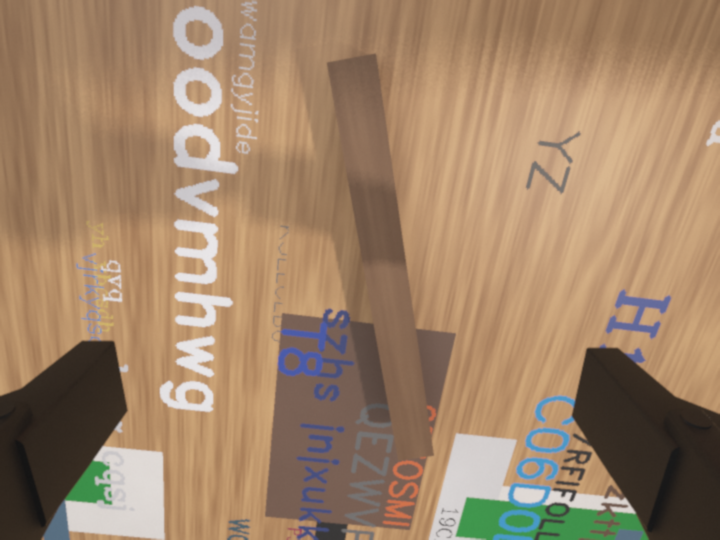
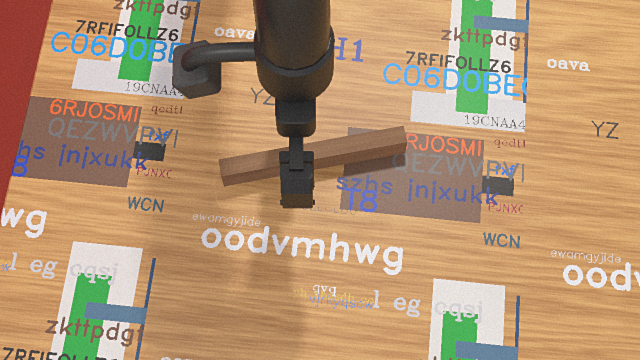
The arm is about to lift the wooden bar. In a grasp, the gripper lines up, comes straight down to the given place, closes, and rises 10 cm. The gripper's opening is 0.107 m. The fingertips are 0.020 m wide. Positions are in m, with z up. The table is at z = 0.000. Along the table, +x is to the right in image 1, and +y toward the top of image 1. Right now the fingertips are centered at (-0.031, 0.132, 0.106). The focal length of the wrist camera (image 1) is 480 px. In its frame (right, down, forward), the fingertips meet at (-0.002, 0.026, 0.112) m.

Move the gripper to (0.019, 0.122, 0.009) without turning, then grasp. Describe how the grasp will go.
It's held firmly, and lifts cleanly.
